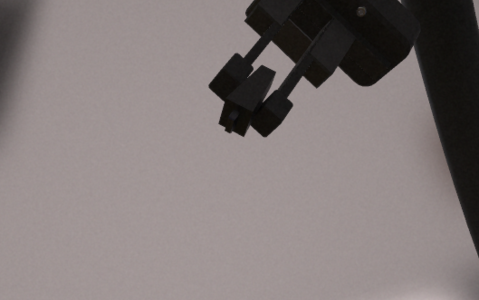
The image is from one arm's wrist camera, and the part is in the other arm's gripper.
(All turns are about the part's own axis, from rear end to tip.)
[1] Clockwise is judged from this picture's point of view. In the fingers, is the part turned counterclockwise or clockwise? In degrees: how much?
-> 19 degrees counterclockwise

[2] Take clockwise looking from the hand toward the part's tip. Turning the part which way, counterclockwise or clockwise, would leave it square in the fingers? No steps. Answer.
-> Counterclockwise

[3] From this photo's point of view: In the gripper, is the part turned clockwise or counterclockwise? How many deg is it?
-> 19 degrees counterclockwise
